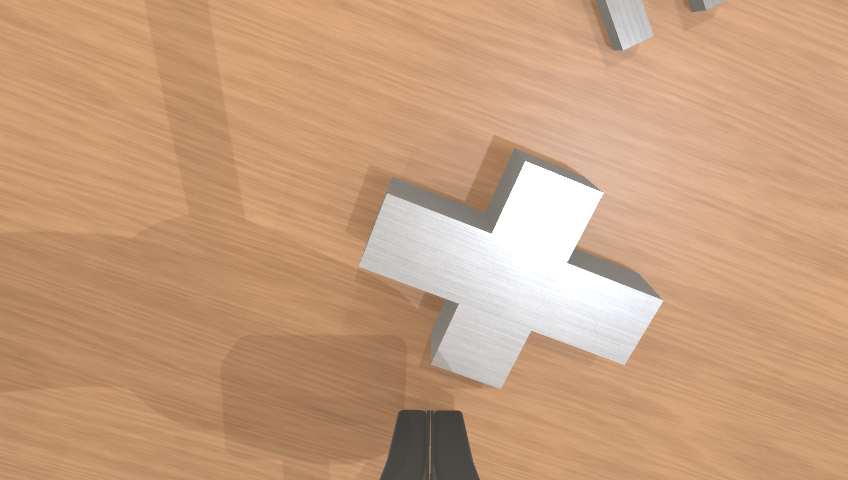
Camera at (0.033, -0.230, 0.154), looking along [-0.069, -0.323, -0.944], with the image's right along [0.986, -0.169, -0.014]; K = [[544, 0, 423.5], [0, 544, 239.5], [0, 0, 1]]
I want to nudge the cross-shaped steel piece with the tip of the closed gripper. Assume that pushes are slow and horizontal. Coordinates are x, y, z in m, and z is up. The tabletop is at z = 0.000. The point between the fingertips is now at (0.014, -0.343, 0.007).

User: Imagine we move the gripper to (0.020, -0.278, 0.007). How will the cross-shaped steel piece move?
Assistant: It slides, and turns clockwise by about 40° (seen from above).

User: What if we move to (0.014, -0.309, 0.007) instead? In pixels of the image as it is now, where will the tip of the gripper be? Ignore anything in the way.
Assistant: (411, 331)
